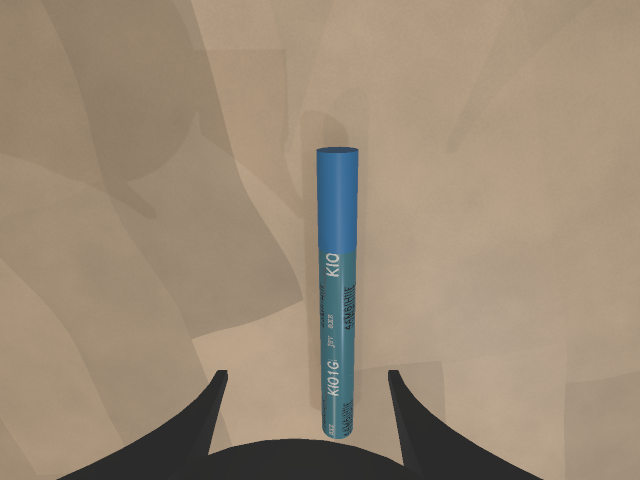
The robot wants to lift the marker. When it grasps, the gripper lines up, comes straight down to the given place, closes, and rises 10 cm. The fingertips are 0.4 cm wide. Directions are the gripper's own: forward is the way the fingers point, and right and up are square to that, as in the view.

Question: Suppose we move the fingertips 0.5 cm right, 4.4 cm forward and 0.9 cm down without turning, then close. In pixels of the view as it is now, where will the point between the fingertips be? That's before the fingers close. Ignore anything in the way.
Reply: (321, 322)

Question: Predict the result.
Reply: It's held firmly, and lifts cleanly.

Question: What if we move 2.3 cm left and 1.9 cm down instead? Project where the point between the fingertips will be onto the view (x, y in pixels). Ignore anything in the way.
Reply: (244, 415)

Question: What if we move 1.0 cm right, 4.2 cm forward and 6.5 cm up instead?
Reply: (335, 161)
